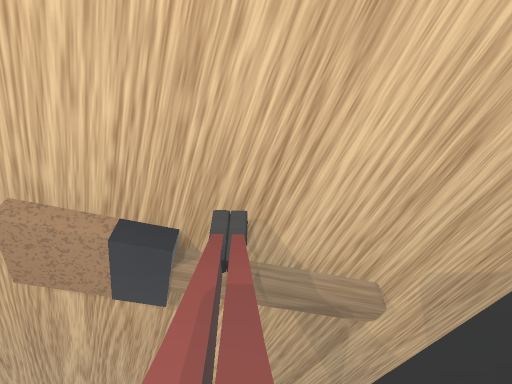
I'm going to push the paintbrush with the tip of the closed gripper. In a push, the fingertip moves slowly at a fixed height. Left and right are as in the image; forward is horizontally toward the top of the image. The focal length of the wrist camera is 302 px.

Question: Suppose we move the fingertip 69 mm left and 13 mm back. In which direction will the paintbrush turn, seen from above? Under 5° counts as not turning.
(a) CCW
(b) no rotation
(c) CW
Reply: a

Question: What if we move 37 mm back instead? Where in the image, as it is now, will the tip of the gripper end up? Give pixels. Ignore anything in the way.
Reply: (234, 275)

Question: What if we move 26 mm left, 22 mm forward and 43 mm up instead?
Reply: (103, 271)

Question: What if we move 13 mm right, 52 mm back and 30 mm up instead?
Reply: (261, 355)
